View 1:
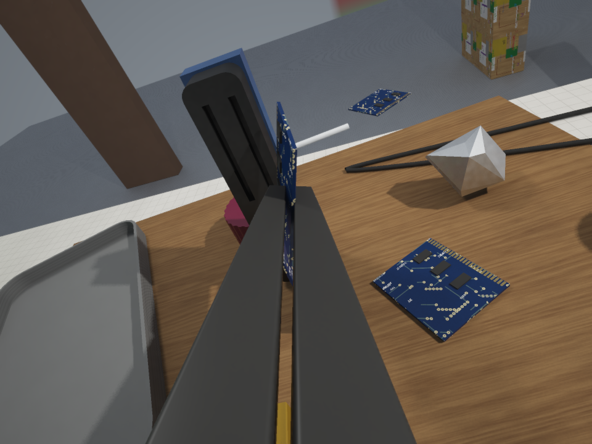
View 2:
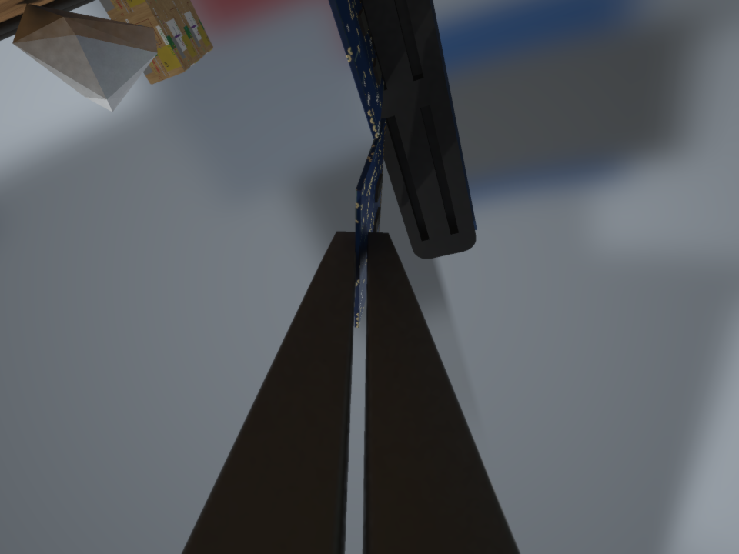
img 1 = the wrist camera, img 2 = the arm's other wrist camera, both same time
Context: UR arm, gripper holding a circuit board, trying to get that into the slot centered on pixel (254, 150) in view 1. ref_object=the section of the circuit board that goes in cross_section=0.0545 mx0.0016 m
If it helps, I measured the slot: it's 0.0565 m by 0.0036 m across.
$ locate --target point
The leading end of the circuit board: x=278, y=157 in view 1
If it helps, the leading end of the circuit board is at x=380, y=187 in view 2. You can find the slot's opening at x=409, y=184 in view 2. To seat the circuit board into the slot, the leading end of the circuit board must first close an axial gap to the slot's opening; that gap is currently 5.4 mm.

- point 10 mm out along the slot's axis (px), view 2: x=409, y=197
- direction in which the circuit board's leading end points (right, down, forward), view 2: [0.15, -0.66, 0.73]
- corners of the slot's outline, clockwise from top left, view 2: x=385, y=118, x=394, y=115, x=429, y=239, x=421, y=241
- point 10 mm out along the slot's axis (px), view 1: x=254, y=159
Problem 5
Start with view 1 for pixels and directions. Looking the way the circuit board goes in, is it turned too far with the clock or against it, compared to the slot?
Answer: With it
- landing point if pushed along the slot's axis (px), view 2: x=380, y=180
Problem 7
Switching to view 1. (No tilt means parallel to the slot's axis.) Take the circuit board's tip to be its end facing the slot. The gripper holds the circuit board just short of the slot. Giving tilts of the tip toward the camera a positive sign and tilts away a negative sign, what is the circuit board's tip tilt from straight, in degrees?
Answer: -2.0°
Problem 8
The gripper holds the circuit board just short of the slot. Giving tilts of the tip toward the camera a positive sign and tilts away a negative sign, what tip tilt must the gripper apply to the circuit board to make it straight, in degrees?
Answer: +2.0°
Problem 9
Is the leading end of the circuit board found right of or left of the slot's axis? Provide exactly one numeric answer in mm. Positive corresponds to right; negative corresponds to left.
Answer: 12
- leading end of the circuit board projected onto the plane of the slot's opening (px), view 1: x=278, y=152
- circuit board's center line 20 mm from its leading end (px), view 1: x=283, y=177
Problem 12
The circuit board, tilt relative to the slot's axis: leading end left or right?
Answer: left
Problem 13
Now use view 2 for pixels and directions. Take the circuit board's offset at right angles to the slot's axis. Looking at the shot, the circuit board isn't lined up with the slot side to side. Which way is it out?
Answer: Left
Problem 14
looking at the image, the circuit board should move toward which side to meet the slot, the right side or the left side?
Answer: the right side
